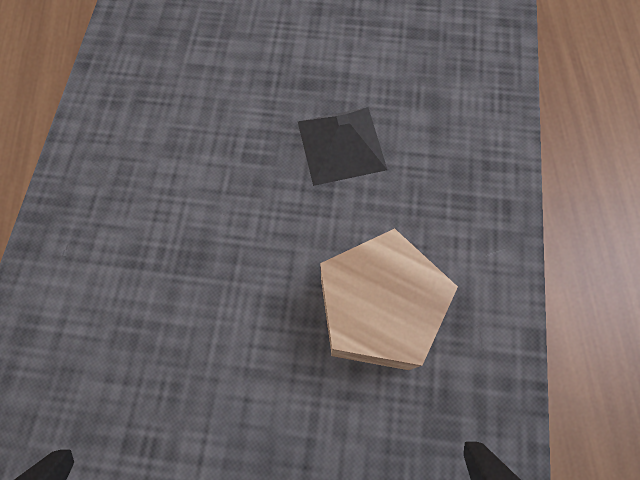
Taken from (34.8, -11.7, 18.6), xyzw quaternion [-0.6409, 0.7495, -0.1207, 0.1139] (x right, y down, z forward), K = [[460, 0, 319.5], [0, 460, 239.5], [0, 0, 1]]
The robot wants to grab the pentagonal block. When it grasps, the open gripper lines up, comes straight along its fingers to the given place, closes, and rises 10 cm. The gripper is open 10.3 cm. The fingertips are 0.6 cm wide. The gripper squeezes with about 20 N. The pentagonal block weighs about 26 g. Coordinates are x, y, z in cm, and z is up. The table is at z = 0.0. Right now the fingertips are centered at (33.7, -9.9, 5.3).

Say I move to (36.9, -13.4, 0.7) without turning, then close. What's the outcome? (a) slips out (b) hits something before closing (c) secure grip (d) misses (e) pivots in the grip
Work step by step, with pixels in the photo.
Open fingertips: (229, 338) and (497, 332)
Their height above the table: 0.7 cm
Way in: clear.
The fingers overlap it by 2.3 cm from their tips.
Width at the pads: 3.7 cm
Once gripped, the pads press on it about 20° from head-on.
Weight: about 26 g
Center of mass: (381, 304)
The pads can hold that.
Answer: c
